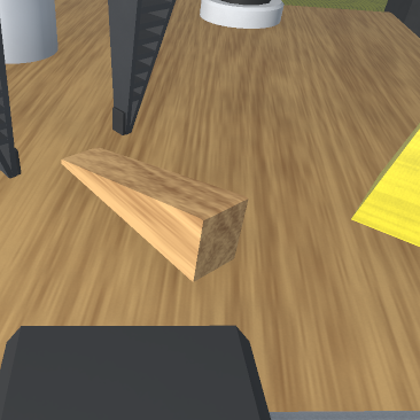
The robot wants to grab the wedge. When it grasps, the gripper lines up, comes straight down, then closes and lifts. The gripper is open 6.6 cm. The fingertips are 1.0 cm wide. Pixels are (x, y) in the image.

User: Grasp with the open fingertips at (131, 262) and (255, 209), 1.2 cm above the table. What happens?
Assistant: It's held firmly, and lifts cleanly.
